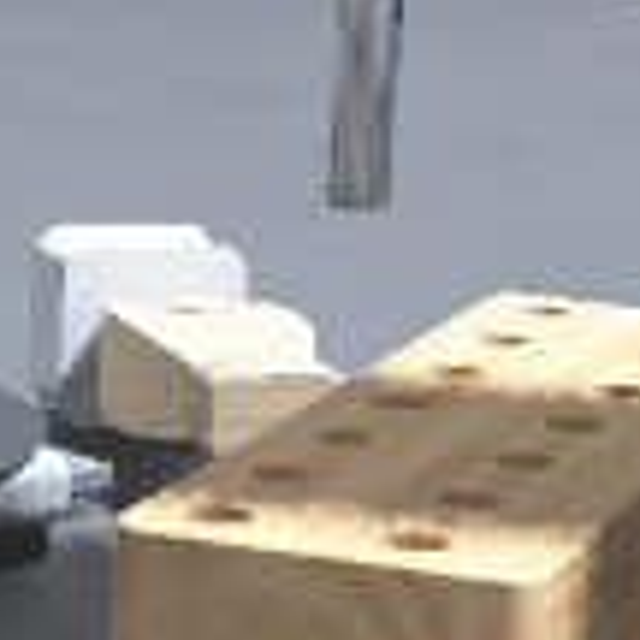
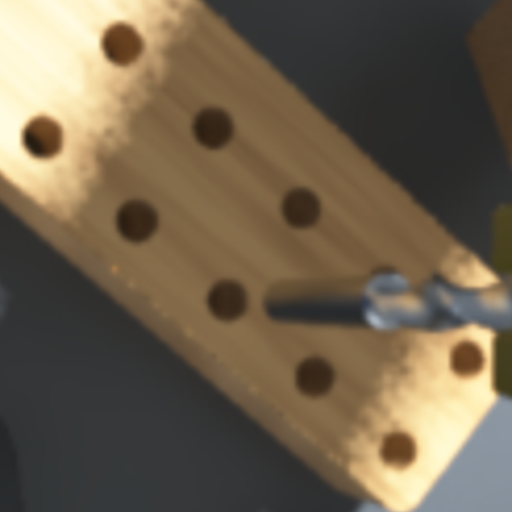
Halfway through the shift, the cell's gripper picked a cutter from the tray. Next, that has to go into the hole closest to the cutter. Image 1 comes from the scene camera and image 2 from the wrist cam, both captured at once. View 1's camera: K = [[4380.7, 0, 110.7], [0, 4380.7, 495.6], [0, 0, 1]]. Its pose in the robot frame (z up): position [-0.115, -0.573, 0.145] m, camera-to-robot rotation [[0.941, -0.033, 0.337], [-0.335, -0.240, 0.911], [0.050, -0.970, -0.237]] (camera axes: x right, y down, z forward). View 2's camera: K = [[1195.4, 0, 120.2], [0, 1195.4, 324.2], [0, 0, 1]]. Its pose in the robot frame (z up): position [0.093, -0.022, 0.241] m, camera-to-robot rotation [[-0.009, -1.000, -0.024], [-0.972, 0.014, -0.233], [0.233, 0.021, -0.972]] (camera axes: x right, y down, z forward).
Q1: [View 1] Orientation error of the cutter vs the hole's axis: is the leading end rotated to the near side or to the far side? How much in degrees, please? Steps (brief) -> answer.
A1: If it were straight, the cutter would be seen about 80° from end-on
It's seen about 80° from end-on
Its back end leans 80 - 80 = 0°
=> 0°
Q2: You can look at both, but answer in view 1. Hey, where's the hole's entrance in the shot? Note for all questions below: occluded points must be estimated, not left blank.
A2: (343, 436)
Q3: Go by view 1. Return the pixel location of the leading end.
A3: (357, 206)
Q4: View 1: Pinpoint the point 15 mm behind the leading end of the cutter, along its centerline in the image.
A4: (365, 82)
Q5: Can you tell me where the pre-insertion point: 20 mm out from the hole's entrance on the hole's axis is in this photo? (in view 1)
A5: (354, 275)
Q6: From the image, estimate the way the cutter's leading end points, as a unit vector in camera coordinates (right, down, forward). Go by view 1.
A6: [-0.05, 0.97, 0.24]
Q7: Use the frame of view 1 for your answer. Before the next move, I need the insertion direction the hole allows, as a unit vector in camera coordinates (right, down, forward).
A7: [-0.05, 0.97, 0.24]
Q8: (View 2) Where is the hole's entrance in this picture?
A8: (227, 300)
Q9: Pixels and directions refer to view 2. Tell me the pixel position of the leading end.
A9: (282, 301)
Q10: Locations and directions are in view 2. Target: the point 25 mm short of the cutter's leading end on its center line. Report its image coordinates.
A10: (345, 301)
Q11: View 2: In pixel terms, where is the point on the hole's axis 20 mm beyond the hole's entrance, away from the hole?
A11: (264, 300)
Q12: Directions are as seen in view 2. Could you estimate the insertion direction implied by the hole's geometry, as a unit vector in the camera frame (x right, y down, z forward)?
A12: [-0.23, -0.02, 0.97]
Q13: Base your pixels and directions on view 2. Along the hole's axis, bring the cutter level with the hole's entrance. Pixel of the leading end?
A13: (227, 301)
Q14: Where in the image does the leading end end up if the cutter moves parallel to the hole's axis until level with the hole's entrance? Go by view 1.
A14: (342, 436)
